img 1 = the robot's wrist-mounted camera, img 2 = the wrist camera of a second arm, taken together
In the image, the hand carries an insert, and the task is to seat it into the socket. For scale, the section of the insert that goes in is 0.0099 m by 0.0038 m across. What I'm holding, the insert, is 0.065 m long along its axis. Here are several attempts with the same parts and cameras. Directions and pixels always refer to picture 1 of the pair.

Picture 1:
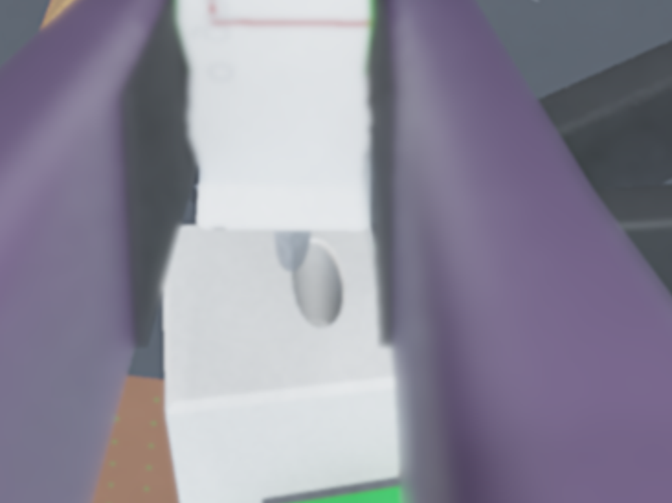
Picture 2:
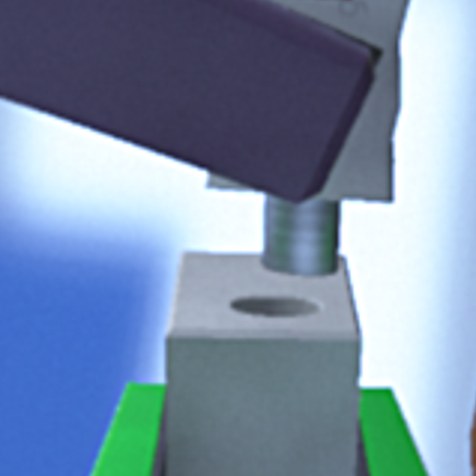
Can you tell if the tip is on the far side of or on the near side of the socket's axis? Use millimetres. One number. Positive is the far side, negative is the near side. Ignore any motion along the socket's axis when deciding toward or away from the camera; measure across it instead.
+3
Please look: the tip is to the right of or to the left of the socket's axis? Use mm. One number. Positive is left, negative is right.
+2
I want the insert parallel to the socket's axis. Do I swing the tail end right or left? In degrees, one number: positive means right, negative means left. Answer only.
0

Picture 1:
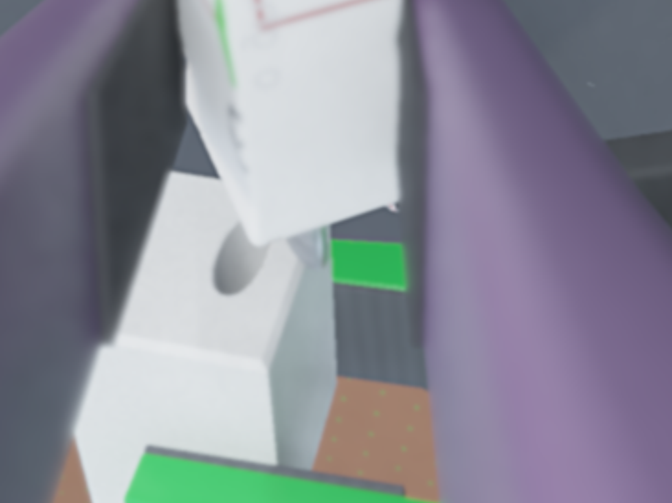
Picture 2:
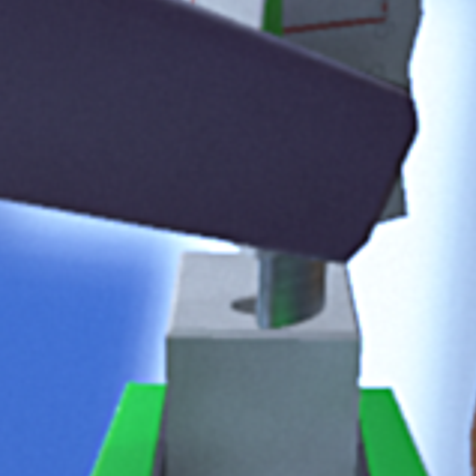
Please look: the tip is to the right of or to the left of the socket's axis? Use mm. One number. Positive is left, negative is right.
-6
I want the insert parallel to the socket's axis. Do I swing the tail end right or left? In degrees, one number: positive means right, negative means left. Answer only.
+2
